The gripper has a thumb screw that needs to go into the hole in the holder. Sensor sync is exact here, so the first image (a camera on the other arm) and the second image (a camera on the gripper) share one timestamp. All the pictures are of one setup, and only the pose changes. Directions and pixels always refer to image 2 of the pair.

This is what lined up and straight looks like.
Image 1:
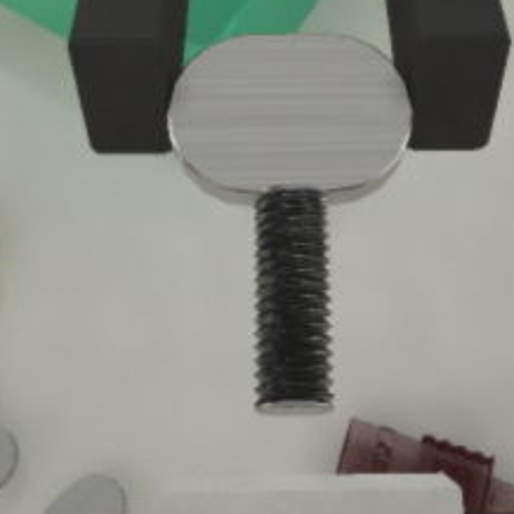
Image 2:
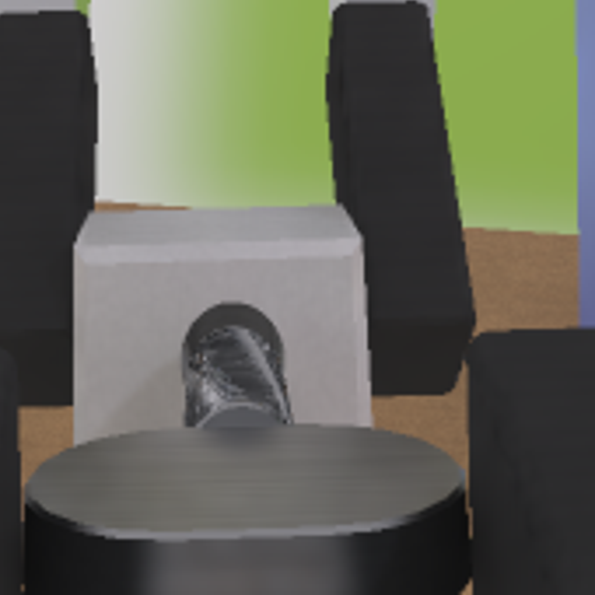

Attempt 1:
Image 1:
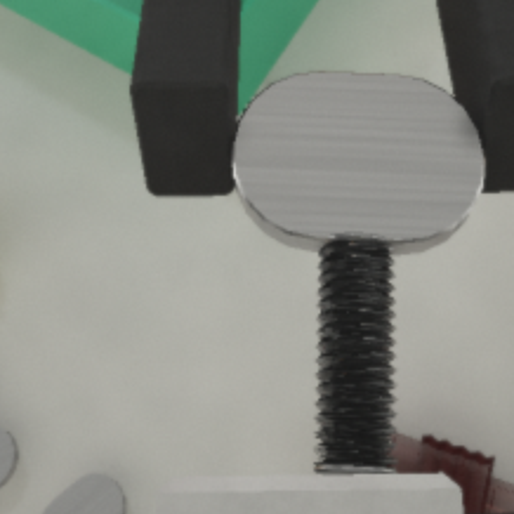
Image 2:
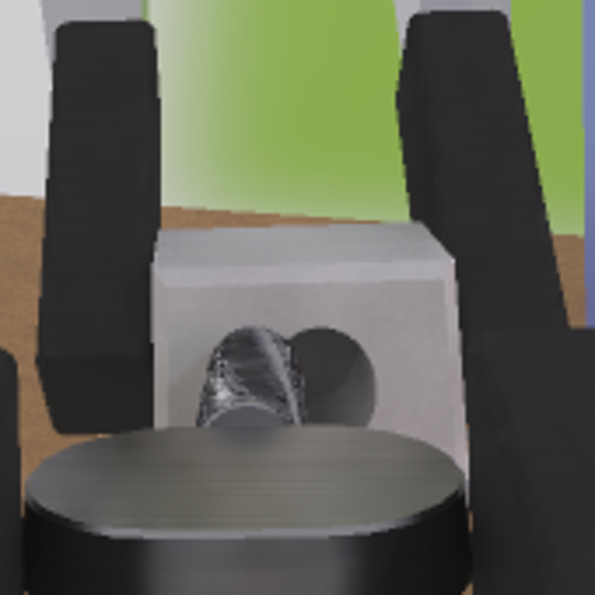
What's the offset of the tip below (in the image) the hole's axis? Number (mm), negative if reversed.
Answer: -0.8
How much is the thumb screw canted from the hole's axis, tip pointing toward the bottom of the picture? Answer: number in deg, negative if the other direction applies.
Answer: 0

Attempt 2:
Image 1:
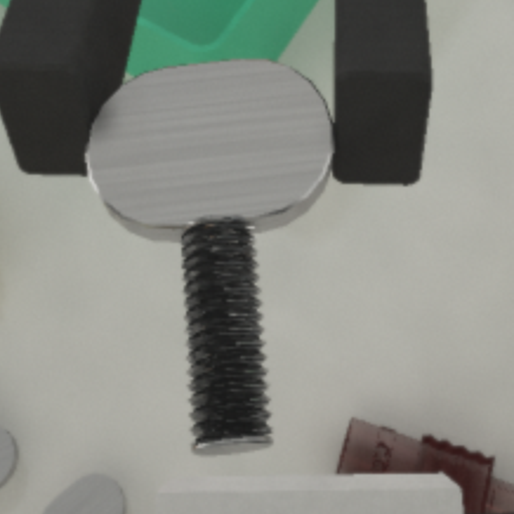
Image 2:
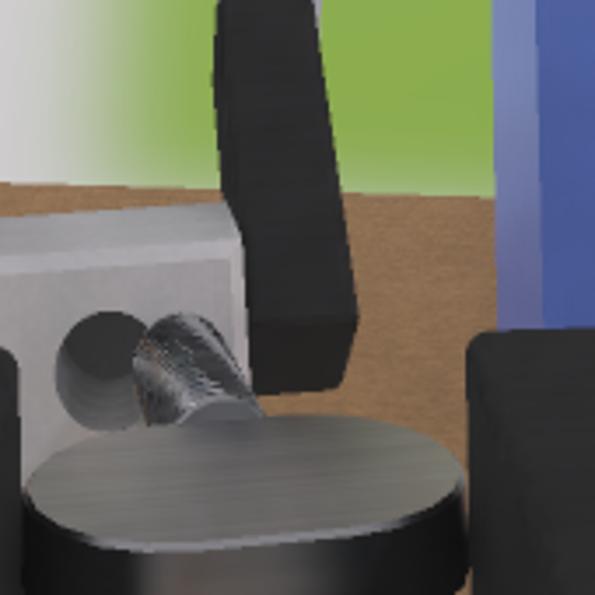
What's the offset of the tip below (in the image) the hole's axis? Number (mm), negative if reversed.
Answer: -1.1
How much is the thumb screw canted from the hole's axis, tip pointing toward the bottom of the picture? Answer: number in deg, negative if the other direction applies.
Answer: -1

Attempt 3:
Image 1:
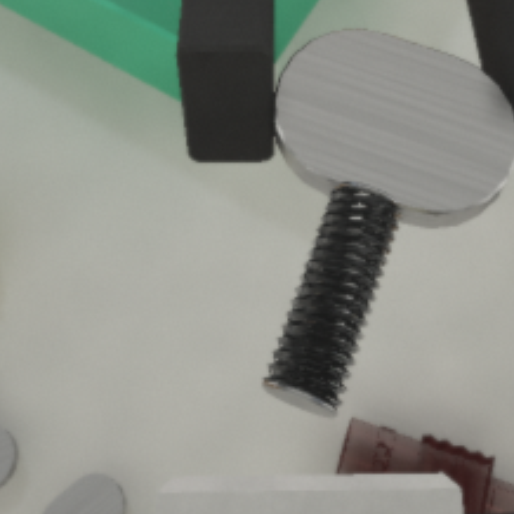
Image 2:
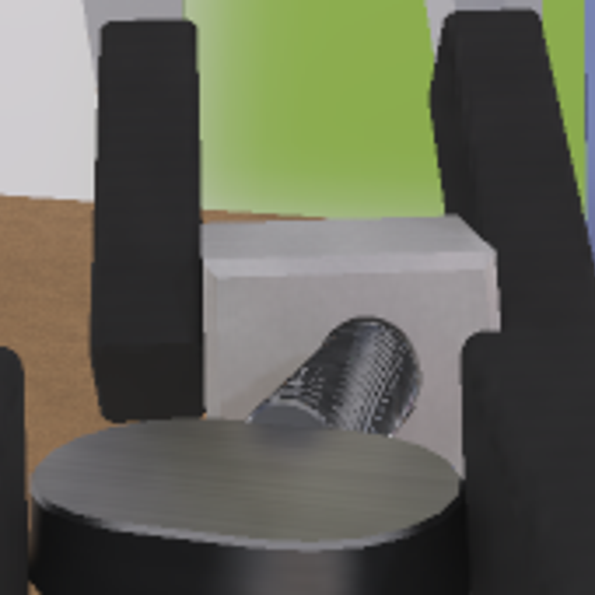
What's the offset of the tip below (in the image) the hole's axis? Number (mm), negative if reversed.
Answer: -1.6
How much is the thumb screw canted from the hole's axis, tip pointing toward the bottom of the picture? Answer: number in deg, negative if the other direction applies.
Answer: -2
